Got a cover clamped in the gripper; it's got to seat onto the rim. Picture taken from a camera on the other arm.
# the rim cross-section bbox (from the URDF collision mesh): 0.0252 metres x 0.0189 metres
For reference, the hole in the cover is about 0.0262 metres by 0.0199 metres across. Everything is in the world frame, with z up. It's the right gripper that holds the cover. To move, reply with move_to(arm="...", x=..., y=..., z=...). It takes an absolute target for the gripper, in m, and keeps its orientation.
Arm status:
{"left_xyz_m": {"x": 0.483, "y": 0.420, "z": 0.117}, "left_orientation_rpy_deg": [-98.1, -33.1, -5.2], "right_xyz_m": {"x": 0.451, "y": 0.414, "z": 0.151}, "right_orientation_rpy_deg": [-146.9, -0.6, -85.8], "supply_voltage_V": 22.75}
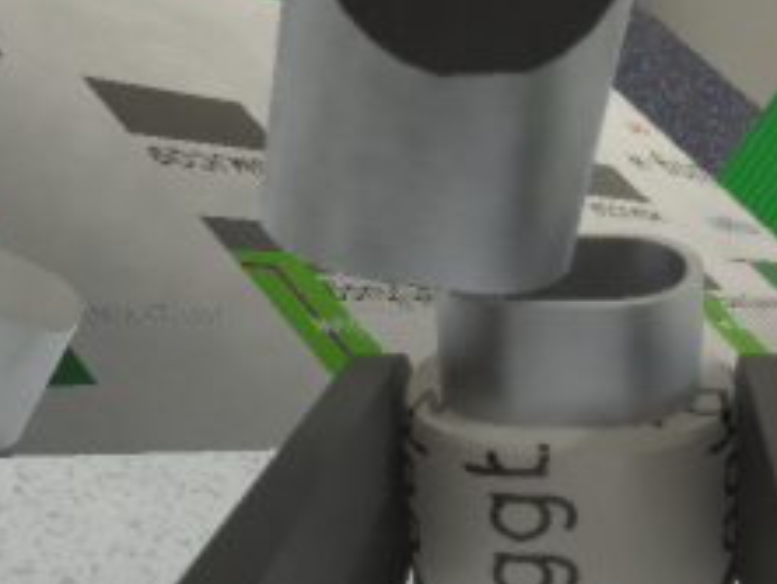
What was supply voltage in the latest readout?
22.75 V
